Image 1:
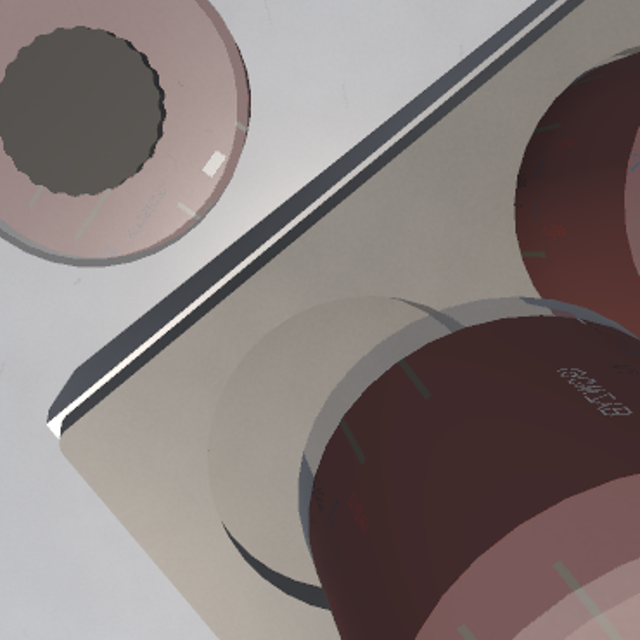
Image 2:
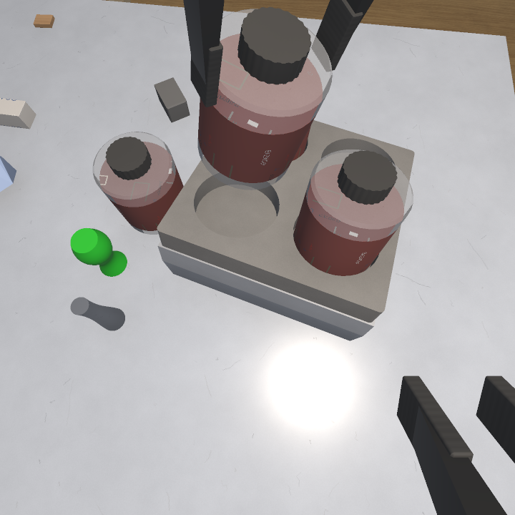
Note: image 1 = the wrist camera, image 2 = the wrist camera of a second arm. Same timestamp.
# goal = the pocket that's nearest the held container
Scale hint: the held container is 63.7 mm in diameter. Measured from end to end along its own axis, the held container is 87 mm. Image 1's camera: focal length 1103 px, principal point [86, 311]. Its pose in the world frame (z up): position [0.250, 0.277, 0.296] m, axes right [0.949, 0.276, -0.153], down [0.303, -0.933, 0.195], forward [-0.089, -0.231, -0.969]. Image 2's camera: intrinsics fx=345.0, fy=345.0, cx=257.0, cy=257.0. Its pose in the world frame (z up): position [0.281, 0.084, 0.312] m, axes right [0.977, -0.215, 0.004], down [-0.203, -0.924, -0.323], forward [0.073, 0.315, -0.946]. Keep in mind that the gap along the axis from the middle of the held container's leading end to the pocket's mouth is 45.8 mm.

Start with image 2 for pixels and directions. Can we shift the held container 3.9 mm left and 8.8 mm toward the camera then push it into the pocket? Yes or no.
No. Swing the held container's tail end 7.1 degrees left and 12.8 degrees away from the camera, pivoting on its leading end. Then make that move, and slide it straight in.
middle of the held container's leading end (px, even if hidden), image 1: [489, 477]
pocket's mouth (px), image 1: [368, 456]
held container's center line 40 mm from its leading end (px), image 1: [595, 617]
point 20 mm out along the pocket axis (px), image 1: [396, 477]
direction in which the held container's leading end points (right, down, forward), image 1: [0.00, -0.31, 0.95]
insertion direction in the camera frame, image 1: [-0.01, -0.06, 1.00]
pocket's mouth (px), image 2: [237, 202]
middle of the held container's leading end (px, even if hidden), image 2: [245, 149]
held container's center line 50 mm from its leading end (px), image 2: [260, 95]
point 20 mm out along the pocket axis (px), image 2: [237, 184]
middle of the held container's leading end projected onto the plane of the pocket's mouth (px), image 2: [242, 193]
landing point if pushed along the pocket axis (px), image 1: [406, 429]
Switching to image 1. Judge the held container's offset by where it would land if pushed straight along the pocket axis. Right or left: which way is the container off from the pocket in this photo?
It's off to the right.
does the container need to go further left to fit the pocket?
yes
